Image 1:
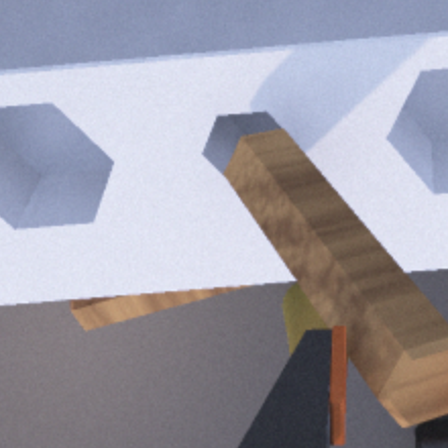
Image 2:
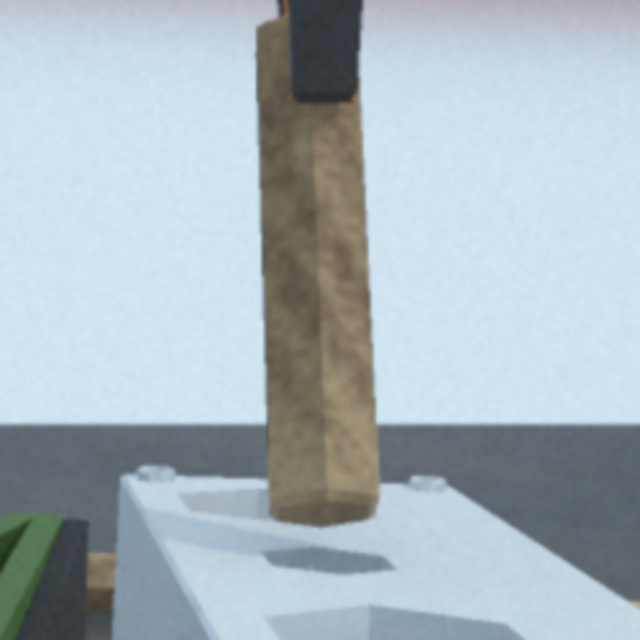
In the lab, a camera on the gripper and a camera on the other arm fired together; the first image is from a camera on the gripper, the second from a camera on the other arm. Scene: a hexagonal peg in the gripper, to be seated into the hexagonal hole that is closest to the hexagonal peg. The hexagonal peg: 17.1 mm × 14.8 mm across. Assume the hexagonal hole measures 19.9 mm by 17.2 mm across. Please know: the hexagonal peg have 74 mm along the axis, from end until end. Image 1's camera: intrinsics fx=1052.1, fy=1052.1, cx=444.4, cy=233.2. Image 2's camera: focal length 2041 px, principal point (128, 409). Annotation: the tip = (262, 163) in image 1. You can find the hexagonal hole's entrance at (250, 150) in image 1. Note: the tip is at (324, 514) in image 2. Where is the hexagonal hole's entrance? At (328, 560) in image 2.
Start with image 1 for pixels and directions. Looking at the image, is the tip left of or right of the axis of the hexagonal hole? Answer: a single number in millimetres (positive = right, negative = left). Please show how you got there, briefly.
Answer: Tip at (262, 163), hexagonal hole at (250, 150)
Gap along the axis ≈ 5.8 mm
Pushed straight in, it lands at (265, 147)
Its miss has a component of 15.1 px right
Scale that way ≈ 5.02 px/mm
Offset = 15.1 / 5.02 = 3.0 mm
Answer: 3.0
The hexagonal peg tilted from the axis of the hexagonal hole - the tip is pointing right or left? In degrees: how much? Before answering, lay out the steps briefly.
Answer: Tip at (262, 163)
50 mm back along its center line: (365, 297)
If it were straight, that would be at (229, 331)
The difference has a component of 125.8 px right
At about 6.21 px/mm, that's 125.8 / 6.21 = 20.3 mm
Its rear end leans asin(20.3 / 50) = 24° that way, so its tip points left
Answer: Left, 24°
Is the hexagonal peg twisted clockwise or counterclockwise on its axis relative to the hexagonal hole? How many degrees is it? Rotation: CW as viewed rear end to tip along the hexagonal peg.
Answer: Clockwise, 8°
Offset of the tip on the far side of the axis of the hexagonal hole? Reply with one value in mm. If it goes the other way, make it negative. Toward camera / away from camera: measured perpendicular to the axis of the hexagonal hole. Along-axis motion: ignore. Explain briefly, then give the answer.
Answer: Image 1: tip at (262, 163), hexagonal hole at (250, 150)
Image 2: tip at (324, 514), hexagonal hole at (328, 560)
Let g be the gap along the axis, d the offset away from image 1's camera, and s the offset to the right in image 1
s ≈ 3.0 mm
In image 1 it looks 1.9 mm out along the axis: 0.54 g + 0.84 d - 0.01 s = 1.9
In image 2 it looks 6.3 mm out along the axis: 0.98 g - 0.03 d + 0.18 s = 6.3
Solving: g = 5.8 mm, d = -1.5 mm
Answer: -1.5
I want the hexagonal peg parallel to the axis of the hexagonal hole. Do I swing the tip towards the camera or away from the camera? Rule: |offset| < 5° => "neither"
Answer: Towards
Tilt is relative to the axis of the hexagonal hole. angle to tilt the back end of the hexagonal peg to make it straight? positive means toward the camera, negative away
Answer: -10°
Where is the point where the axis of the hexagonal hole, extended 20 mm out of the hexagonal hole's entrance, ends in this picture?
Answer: (237, 206)
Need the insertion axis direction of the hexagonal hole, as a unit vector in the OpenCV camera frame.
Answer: [-0.03, -0.59, 0.80]
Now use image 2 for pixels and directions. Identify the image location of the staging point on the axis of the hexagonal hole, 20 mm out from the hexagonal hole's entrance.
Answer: (337, 414)
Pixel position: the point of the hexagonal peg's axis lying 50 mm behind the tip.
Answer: (311, 182)
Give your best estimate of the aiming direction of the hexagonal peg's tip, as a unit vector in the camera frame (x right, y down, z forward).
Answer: [0.01, 0.95, -0.32]
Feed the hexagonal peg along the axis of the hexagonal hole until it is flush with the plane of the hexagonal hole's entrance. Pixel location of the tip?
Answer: (321, 555)
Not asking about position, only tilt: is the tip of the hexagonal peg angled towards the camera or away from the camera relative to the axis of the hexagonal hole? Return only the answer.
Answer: Towards
